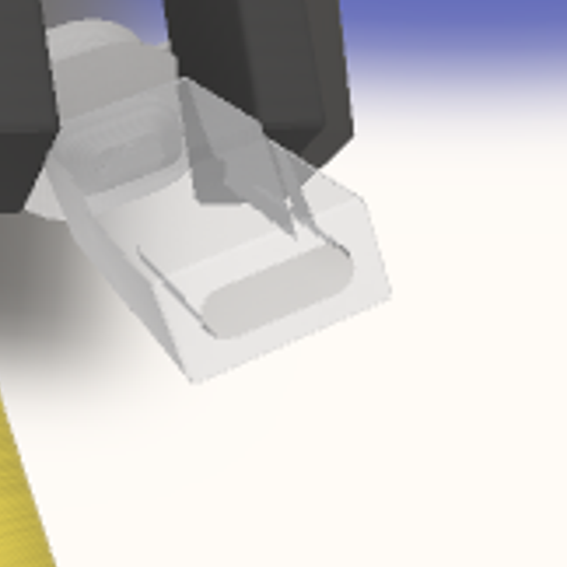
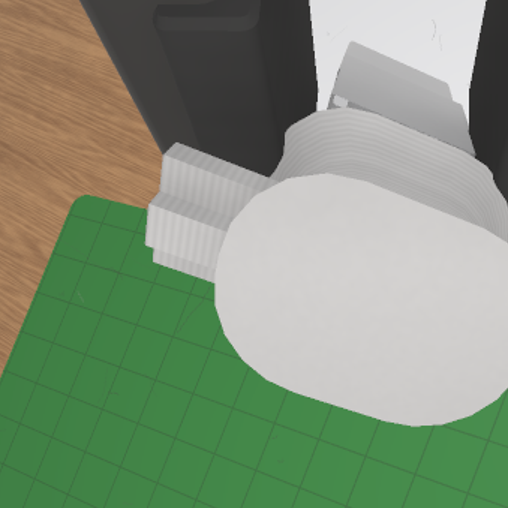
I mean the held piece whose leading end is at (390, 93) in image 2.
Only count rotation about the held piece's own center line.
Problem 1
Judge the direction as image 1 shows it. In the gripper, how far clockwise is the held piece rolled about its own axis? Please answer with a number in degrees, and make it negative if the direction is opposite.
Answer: -19

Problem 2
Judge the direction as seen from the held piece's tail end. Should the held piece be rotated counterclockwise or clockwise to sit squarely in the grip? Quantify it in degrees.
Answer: counterclockwise, 19°

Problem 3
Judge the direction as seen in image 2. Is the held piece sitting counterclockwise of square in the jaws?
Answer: no
